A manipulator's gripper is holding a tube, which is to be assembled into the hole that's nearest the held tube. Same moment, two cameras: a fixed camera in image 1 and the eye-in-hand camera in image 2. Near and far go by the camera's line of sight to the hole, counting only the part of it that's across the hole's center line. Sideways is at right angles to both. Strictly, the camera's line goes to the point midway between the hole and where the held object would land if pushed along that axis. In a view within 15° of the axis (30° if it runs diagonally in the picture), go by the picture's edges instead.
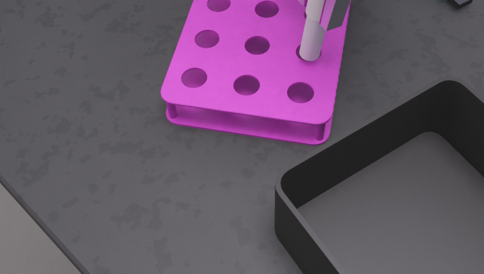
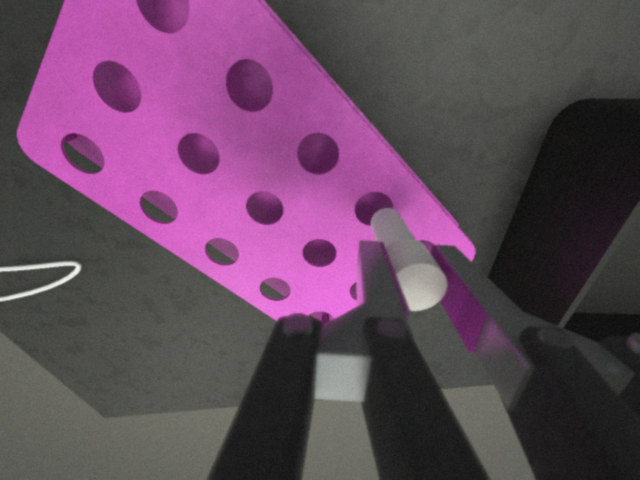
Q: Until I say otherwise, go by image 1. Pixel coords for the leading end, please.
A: (309, 54)
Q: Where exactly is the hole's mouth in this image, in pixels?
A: (308, 51)
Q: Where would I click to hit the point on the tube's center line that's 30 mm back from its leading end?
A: (318, 14)
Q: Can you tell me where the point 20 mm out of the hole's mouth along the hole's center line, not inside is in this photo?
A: (310, 27)
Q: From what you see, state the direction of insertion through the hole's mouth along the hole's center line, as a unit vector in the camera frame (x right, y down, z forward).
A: [0.04, 0.56, 0.83]
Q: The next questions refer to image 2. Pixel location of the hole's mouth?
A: (373, 209)
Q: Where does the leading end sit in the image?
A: (385, 221)
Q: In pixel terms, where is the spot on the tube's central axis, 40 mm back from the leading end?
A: (411, 275)
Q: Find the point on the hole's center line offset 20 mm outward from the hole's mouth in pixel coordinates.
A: (380, 235)
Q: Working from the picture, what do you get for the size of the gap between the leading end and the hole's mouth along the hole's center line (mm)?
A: 3.9 mm
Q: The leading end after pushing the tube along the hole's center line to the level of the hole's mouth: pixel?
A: (384, 216)
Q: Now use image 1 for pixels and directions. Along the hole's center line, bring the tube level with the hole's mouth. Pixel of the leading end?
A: (308, 59)
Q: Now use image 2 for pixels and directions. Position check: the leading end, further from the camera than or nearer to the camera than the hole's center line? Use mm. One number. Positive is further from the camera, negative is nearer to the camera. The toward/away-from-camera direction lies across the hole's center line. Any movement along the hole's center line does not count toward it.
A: 4.6
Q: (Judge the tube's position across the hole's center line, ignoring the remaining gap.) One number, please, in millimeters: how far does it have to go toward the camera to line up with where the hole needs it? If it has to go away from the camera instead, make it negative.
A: +4.6 mm
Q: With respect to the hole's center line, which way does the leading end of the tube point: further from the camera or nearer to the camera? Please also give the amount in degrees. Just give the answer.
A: Further, 7°
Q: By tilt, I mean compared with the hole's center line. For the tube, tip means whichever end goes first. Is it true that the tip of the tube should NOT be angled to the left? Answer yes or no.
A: yes
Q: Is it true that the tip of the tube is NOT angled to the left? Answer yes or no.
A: no
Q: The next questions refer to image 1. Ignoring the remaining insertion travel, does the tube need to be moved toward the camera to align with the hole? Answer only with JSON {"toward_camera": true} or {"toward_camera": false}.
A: {"toward_camera": false}
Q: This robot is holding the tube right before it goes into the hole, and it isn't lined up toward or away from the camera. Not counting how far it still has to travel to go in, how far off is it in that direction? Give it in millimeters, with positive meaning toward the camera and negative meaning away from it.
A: +5.6 mm
